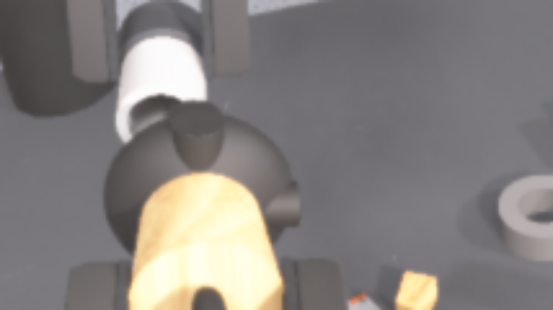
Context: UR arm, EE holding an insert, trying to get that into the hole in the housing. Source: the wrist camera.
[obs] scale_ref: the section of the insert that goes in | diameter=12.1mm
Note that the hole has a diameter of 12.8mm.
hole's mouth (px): (161, 122)
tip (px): (193, 125)
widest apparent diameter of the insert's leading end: 61 px
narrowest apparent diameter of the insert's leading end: 52 px
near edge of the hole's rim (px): (161, 93)
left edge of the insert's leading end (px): (163, 125)
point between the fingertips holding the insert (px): (205, 271)
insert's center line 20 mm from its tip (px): (198, 186)
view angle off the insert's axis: 31.5°
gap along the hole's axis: 1.4 mm
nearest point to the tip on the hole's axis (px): (160, 126)
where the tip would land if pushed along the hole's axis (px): (193, 121)
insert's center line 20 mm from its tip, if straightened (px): (194, 191)
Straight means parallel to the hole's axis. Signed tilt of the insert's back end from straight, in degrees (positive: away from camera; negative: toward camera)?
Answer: -2.9°
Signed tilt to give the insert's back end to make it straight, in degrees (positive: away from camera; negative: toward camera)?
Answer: +2.9°
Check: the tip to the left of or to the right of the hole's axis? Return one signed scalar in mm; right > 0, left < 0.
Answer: 6.1
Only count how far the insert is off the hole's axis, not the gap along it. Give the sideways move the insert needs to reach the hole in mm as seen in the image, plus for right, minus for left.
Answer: -6.1 mm
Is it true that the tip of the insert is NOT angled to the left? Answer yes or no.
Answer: no
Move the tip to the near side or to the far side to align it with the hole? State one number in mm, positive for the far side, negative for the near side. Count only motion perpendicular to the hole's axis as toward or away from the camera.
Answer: 0.3
